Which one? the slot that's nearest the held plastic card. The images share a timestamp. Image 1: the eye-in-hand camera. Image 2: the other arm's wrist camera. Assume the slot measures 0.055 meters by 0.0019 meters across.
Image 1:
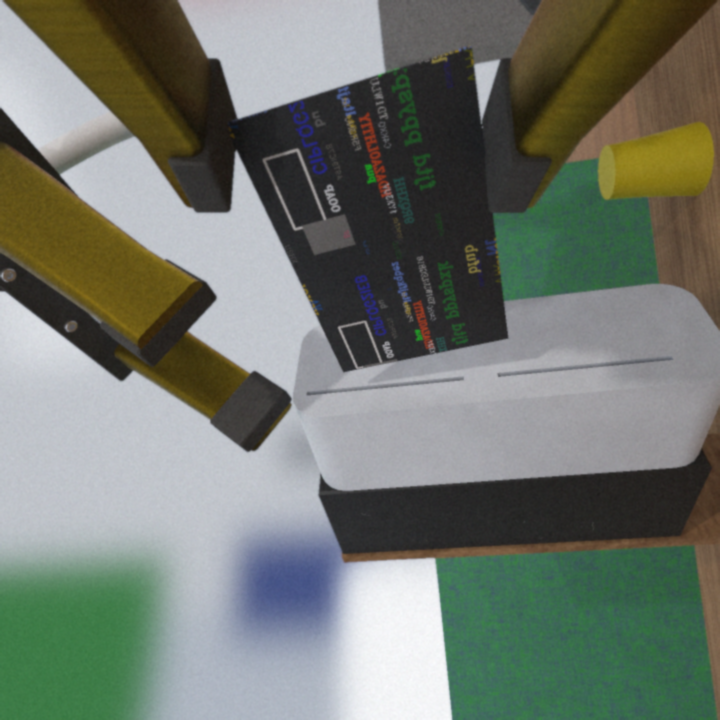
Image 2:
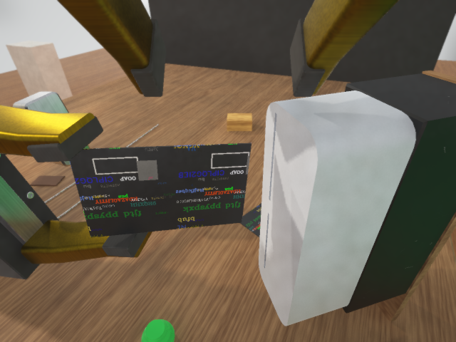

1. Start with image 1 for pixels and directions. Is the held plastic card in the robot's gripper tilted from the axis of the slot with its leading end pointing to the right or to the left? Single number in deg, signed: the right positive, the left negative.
+7

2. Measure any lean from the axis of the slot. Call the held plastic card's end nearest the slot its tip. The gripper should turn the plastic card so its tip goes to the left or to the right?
So the tip goes to the left.

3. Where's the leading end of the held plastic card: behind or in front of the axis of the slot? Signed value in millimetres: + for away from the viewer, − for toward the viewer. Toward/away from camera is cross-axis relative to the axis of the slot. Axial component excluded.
-3.2

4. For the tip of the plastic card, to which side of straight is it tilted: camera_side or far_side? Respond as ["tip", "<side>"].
["tip", "far_side"]

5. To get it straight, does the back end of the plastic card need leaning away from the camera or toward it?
Away from the camera

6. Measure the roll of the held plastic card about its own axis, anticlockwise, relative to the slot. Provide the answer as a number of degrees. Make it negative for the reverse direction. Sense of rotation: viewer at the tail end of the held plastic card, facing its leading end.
+2

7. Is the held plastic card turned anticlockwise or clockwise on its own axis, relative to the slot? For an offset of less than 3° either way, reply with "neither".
neither
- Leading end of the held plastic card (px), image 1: [423, 355]
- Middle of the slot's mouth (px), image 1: [383, 386]
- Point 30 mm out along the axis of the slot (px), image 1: [369, 319]
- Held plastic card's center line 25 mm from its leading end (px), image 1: [406, 299]
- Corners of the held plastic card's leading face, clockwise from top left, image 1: [347, 370], [503, 338], [504, 340], [347, 372]
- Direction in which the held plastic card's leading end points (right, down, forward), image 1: [0.28, 0.65, 0.71]
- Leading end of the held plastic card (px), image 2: [246, 186]
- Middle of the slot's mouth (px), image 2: [272, 161]
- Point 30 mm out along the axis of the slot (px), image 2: [218, 171]
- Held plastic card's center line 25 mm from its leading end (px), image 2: [202, 189]
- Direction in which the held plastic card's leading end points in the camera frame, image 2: [0.98, -0.06, 0.21]
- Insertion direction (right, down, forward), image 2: [0.96, -0.18, 0.21]
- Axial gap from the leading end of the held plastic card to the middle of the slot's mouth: 14.2 mm
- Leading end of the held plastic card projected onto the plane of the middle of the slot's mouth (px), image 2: [269, 181]
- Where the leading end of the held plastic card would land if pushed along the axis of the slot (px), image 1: [427, 385]

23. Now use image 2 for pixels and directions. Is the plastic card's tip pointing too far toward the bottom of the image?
Yes

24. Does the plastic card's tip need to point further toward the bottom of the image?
No
